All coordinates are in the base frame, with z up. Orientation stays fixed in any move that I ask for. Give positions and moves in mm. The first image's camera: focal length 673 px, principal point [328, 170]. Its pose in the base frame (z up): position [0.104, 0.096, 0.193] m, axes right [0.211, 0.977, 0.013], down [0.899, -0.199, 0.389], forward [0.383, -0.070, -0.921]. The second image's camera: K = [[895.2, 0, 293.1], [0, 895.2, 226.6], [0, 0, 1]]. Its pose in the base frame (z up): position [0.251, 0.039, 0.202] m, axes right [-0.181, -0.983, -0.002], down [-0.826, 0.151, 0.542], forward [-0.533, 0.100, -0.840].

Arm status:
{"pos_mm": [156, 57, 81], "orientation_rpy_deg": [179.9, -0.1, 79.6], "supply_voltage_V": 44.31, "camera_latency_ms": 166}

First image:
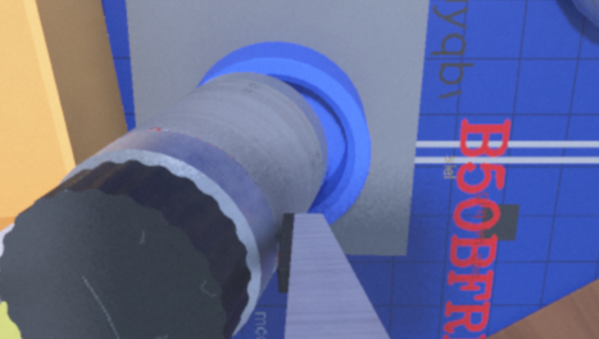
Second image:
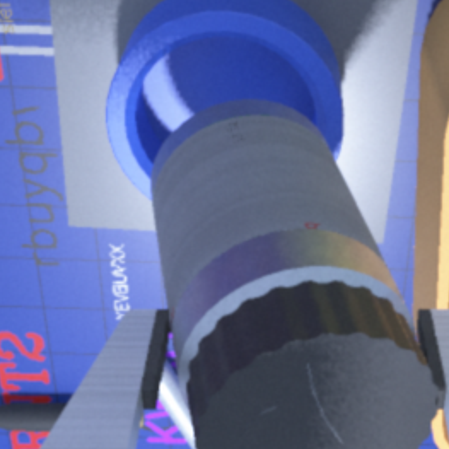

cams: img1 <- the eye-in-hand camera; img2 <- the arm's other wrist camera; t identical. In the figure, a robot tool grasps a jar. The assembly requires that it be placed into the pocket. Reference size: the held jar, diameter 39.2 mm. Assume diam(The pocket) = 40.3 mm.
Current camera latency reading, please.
166 ms
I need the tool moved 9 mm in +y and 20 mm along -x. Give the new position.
[136, 66, 81]
